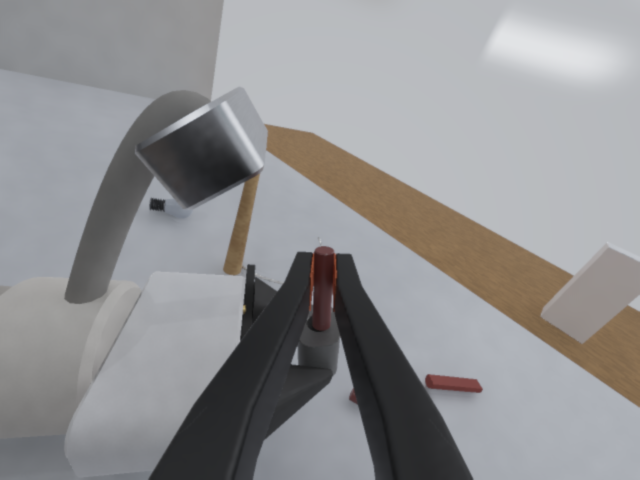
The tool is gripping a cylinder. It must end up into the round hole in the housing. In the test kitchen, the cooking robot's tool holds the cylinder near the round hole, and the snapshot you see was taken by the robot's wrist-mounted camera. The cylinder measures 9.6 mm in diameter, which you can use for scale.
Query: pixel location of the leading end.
(321, 325)

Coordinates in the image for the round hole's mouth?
(318, 322)

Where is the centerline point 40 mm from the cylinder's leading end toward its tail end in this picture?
(324, 257)

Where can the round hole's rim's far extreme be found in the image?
(318, 314)

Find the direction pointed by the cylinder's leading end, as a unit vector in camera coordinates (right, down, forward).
[-0.03, 0.92, 0.39]

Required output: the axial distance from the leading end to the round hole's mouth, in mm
1.0 mm

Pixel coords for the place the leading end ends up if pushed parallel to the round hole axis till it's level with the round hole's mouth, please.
(321, 326)

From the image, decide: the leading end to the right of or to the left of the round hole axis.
Right

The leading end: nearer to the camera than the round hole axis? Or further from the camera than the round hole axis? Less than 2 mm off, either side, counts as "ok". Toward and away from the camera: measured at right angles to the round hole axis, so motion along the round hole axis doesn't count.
Nearer

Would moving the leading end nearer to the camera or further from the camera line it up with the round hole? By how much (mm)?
Further, 2.7 mm

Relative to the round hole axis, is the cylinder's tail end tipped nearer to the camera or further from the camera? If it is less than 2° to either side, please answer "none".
Further

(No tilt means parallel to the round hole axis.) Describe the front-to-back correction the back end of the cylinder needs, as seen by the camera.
Leaning toward the camera
